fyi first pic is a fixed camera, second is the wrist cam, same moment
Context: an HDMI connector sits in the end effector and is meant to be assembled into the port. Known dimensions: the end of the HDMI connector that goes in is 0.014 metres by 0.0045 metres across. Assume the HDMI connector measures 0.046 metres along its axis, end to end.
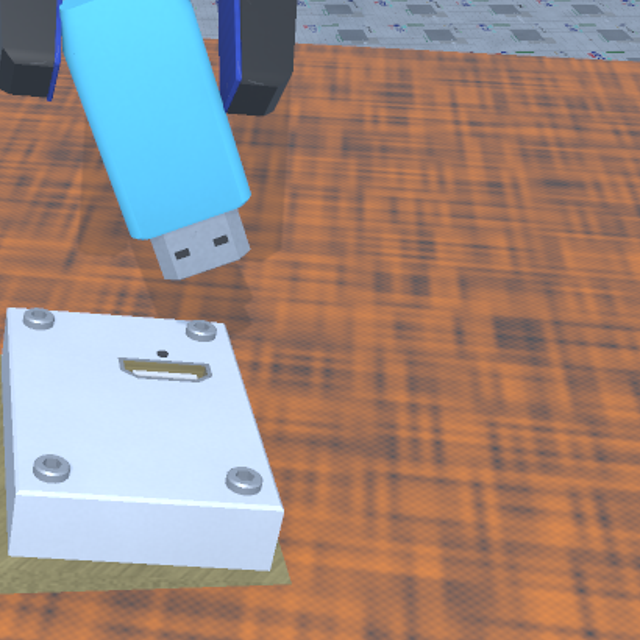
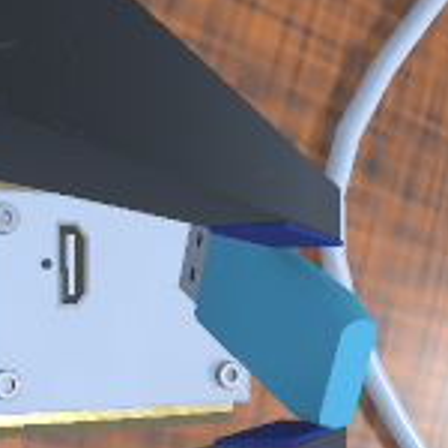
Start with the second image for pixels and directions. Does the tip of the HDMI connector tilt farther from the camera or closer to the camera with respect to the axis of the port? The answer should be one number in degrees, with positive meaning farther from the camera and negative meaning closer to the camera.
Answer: 6

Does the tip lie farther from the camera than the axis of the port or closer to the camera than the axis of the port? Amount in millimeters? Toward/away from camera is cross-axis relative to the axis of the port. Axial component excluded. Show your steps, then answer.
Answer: The second image: tip at [196, 248], port at [72, 264]
The first image: tip at [207, 264], port at [165, 370]
Let g be the gap along the axis, d the offset away from the second image's camera, and s the offset downward in the second image
s ≈ 1.4 mm
In the second image it looks 21.0 mm out along the axis: 0.37 g + 0.93 d - 0.01 s = 21.0
In the first image it looks 17.4 mm out along the axis: 0.87 g - 0.46 d - 0.2 s = 17.4
Solving: g = 26.7 mm, d = 12.0 mm
So: 12.0 mm farther

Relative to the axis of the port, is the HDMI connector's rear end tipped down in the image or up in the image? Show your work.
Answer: Tip at [196, 248]
30 mm back along its center line: [286, 323]
If it were straight, that would be at [297, 229]
The difference has a component of 90.8 px down in the image
At about 7.01 px/mm, that's 90.8 / 7.01 = 13.0 mm
Its rear end leans asin(13.0 / 30) = 26° that way, so its tip points up in the image
So: down
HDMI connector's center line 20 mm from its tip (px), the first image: [168, 151]
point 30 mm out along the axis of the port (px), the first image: [194, 212]
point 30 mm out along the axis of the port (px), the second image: [141, 250]
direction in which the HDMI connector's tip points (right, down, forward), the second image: [-0.55, -0.42, 0.73]
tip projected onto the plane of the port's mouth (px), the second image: [130, 260]
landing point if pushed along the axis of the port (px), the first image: [180, 408]

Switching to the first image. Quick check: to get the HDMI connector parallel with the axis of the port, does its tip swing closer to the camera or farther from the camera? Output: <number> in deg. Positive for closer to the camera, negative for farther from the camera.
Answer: 5
